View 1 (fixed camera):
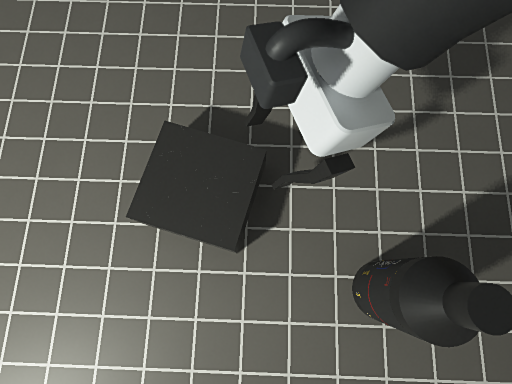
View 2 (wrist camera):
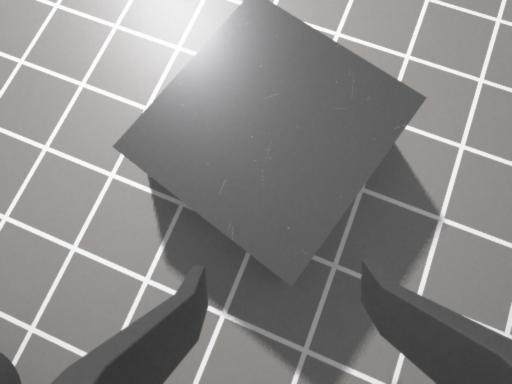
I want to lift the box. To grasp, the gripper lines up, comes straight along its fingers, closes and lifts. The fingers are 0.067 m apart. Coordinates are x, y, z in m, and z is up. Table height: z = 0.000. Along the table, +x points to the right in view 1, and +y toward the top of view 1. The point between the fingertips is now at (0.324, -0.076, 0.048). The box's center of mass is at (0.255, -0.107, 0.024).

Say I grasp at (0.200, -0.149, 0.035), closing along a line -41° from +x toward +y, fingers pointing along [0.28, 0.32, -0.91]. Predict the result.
It slips out as the fingers close.
